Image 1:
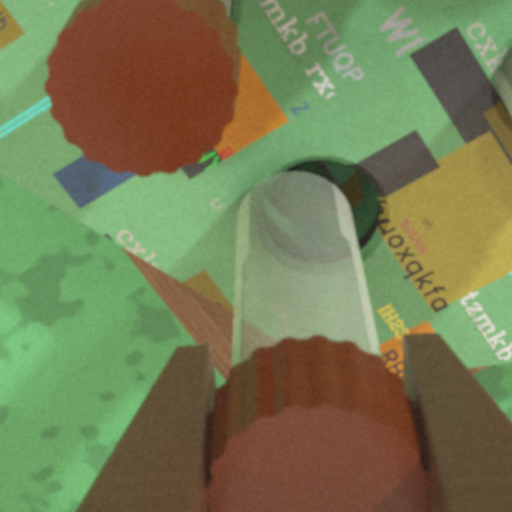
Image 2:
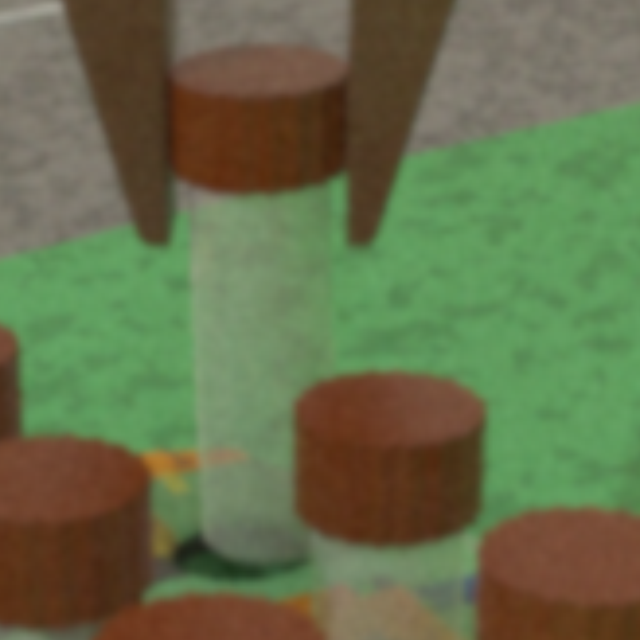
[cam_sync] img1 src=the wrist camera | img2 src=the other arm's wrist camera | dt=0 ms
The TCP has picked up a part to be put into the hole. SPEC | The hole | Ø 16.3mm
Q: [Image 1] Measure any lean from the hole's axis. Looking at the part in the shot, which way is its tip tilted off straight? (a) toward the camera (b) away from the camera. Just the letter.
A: b

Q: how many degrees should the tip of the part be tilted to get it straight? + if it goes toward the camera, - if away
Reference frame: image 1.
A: +2.6°

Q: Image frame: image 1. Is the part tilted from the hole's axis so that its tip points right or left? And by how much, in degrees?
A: 1.3 deg left
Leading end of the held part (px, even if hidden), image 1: (294, 221)
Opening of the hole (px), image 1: (321, 216)
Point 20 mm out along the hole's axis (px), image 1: (327, 292)
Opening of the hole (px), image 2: (239, 546)
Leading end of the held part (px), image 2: (270, 535)
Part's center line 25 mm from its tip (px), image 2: (263, 341)
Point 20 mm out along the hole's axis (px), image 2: (237, 389)
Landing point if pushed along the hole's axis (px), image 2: (270, 547)
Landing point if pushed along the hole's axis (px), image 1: (294, 216)
